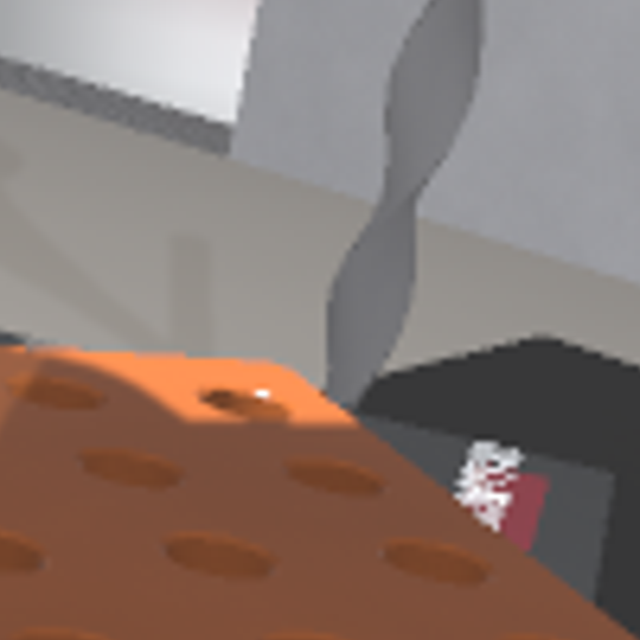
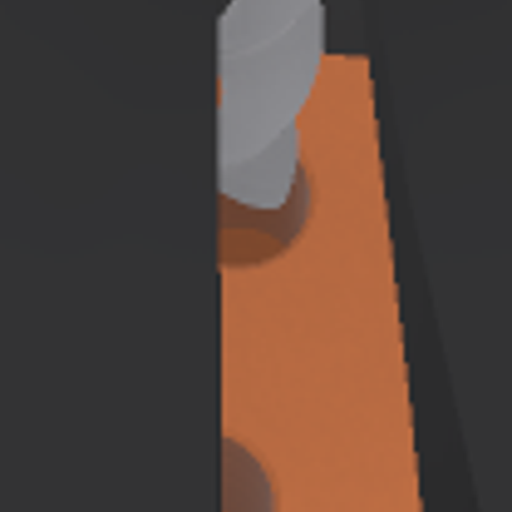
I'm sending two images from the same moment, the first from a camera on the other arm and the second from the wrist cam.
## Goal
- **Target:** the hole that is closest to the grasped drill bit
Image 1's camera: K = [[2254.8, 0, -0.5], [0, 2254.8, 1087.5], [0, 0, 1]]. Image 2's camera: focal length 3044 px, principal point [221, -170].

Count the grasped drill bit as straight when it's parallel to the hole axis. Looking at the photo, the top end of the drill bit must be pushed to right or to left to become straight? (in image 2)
left

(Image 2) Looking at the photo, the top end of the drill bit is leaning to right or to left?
right

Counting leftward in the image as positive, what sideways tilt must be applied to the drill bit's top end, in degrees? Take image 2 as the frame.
4°

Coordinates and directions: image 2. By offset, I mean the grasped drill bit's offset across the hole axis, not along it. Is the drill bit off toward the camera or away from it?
toward

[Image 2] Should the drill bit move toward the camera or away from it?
away
